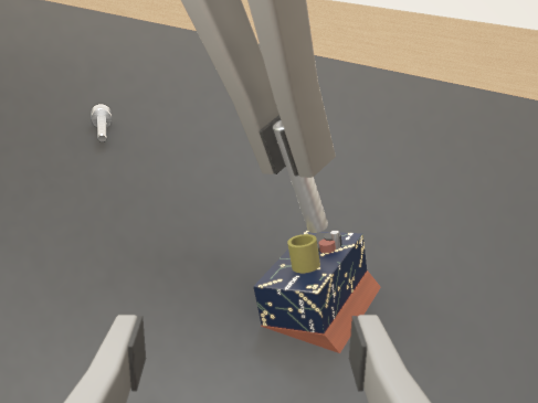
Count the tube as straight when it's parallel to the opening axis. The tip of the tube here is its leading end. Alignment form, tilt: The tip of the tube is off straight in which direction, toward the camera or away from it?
The tip is off straight by 7° away from the camera.
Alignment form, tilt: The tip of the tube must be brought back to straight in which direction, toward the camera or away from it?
The tip must be brought back 7° toward the camera.
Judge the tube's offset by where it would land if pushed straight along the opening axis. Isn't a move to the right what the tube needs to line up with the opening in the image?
No
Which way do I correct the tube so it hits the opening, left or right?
left
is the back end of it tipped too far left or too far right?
left
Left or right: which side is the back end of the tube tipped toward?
Left
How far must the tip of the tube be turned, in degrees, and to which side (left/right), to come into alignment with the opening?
8 degrees, left
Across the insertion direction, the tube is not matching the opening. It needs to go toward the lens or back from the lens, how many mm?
Toward the lens, 3.3 mm.
